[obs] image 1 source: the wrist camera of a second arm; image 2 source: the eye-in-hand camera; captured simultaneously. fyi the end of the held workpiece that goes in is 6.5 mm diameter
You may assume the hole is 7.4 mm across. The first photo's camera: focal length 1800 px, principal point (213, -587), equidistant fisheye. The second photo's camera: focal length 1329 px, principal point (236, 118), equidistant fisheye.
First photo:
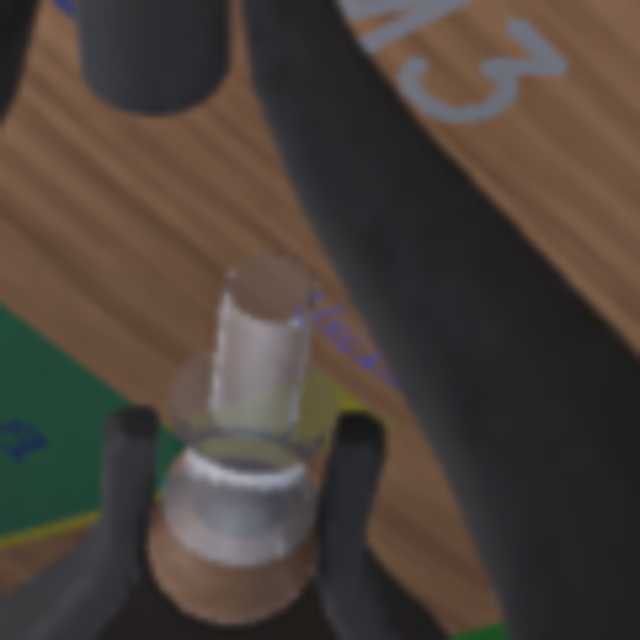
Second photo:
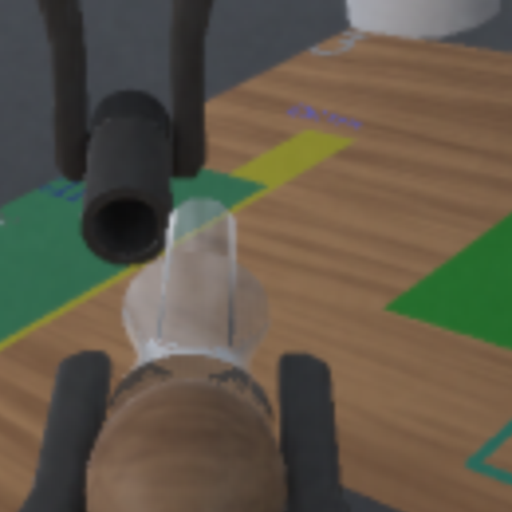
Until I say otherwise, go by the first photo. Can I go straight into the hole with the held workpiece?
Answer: No. Tilt the held workpiece's tail end 3 degrees right and 2 degrees away from the camera, pivoting on its tip. Move the held workpiece 8.0 mm left and 9.1 mm away from the camera. Then slide it straight in.
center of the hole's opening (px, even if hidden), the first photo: (155, 58)
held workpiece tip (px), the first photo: (271, 287)
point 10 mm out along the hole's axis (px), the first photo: (158, 146)
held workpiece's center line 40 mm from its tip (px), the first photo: (233, 541)
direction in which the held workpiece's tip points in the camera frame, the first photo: [0.06, -0.89, -0.45]
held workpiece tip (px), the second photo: (201, 225)
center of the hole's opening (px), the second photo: (126, 227)
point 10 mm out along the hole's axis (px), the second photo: (125, 277)
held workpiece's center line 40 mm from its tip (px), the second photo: (186, 489)
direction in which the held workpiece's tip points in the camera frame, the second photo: [0.01, -0.41, 0.91]
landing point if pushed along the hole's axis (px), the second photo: (197, 154)
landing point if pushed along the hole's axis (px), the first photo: (276, 163)
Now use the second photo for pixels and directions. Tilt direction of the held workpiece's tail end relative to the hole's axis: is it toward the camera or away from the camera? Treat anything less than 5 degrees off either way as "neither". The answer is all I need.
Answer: neither
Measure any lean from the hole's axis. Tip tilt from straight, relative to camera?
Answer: 2° away from the camera.
